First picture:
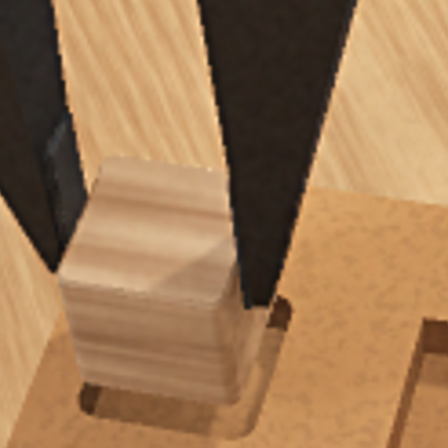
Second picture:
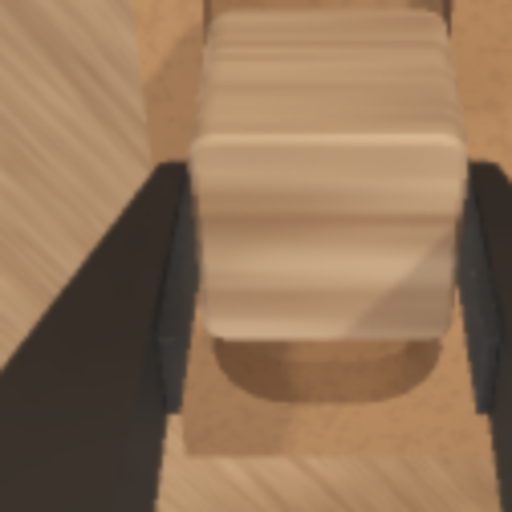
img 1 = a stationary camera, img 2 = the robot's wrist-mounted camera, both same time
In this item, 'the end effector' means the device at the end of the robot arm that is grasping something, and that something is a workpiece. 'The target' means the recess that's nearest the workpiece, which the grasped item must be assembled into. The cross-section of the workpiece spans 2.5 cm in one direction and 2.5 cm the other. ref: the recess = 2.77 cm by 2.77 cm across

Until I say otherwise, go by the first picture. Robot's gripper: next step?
It's lined up and straight, so slide it straight in.
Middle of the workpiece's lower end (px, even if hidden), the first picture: (180, 330)
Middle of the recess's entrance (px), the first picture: (186, 354)
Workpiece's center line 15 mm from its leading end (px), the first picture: (169, 267)
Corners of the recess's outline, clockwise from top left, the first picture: (126, 270), (297, 297), (250, 443), (71, 413)
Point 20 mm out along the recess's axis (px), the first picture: (171, 271)
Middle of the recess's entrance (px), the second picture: (327, 73)
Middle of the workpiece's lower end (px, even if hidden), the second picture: (328, 108)
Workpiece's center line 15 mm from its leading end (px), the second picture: (328, 189)
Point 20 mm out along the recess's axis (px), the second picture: (327, 176)
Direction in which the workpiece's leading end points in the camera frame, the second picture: [0.00, -0.61, 0.79]
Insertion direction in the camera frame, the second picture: [0.00, -0.61, 0.79]
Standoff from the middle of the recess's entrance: 6.6 mm
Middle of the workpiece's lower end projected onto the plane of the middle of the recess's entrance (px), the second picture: (328, 77)
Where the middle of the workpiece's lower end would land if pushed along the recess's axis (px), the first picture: (185, 357)
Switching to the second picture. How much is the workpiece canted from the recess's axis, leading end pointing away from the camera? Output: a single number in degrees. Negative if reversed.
0
